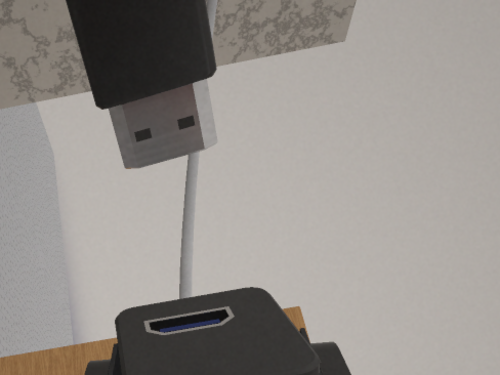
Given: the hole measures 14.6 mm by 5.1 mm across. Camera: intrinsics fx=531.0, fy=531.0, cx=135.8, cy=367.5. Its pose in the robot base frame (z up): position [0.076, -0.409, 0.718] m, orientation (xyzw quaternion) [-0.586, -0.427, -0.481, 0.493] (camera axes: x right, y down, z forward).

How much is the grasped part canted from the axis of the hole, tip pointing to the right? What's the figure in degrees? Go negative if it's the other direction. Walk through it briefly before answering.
Tip at (170, 156)
10 mm back along its center line: (154, 82)
If it were straight, that would be at (162, 79)
The difference has a component of 8.9 px to the left
At about 7.34 px/mm, that's 8.9 / 7.34 = 1.2 mm
Its rear end leans asin(1.2 / 10) = 7° that way, so its tip points to the right
So: 7

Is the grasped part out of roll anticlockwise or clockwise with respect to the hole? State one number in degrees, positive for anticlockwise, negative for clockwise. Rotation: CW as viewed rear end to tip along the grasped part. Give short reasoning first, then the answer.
Across its tip, its midline runs from (125, 168) to (217, 142)
Matched to the hole, that would run from (125, 170) to (216, 141)
So it's rolled about 7° clockwise
So: -7

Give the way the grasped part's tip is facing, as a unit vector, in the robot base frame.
[0.90, 0.43, 0.10]

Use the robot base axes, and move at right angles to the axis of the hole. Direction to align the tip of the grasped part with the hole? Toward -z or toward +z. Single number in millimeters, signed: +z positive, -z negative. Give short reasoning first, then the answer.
Move to the right ≈ 0.2 mm, along [0.06, -0.06, 1.00]
Move away from the viewer ≈ 4.3 mm, along [-0.40, 0.91, 0.08]
z: 0.2 × 1.0 + 4.3 × 0.08 = 0.5 mm
So: 0.5

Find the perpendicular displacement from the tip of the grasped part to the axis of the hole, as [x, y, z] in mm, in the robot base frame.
[-1.7, 3.9, 0.6]

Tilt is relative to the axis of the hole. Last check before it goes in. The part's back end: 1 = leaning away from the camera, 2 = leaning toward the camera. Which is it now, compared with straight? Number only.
2

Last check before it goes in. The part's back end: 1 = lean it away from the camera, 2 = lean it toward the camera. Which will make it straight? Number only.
1

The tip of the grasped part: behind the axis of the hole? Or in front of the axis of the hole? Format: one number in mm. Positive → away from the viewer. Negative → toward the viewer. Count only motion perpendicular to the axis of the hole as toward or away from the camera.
-4.3
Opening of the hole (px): (189, 321)
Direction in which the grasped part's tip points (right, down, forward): [0.26, 0.79, 0.55]
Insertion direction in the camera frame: [0.14, 0.84, 0.53]
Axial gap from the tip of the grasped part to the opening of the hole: 29.9 mm
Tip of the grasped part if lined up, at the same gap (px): (171, 150)
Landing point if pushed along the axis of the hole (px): (189, 333)
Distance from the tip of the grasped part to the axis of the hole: 4.3 mm
